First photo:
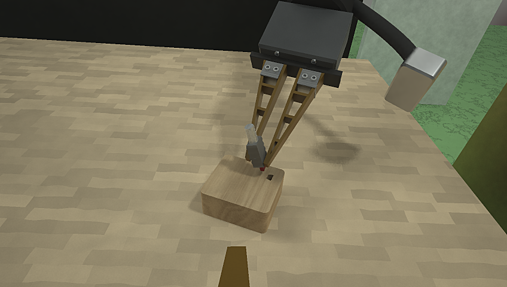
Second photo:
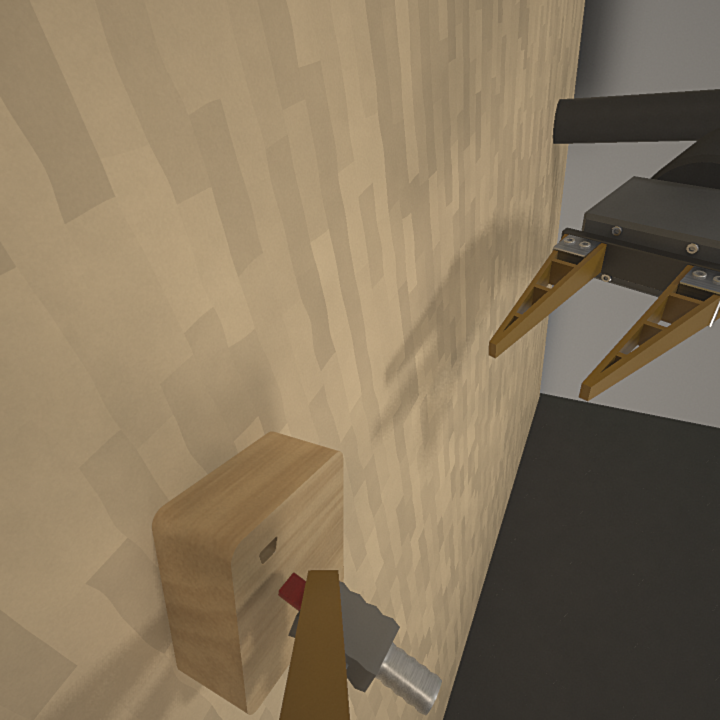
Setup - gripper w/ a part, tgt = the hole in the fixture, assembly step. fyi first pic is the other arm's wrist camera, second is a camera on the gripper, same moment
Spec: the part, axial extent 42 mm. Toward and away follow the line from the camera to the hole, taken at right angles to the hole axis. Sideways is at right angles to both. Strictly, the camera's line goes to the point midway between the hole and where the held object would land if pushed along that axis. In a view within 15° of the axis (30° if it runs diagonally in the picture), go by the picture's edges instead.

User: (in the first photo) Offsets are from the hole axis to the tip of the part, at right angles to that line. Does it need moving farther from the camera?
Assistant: No.
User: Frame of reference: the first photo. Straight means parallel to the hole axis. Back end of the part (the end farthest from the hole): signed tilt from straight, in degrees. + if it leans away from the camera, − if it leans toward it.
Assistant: 4°
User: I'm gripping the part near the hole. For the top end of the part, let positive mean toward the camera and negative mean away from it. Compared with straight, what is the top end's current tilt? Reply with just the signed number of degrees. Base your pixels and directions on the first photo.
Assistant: -4
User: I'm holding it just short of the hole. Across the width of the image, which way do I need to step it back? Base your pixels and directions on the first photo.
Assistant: To the right.
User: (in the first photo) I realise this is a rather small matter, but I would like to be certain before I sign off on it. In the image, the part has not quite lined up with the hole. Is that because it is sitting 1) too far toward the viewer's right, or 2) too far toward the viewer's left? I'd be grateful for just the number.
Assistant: 2
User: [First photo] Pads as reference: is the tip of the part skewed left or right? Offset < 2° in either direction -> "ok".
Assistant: right
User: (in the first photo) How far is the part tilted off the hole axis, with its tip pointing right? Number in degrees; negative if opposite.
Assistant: 19
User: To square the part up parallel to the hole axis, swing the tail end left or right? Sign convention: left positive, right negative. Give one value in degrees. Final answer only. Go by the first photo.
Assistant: -19
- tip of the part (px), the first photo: (263, 168)
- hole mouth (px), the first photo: (269, 177)
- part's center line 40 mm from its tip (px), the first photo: (249, 128)
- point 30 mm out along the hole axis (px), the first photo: (273, 149)
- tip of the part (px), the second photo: (285, 584)
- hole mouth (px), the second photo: (269, 551)
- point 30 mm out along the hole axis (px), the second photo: (375, 598)
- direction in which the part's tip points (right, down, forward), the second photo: [-0.84, -0.47, 0.28]
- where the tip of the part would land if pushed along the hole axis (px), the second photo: (267, 576)
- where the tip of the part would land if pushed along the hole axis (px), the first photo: (262, 173)
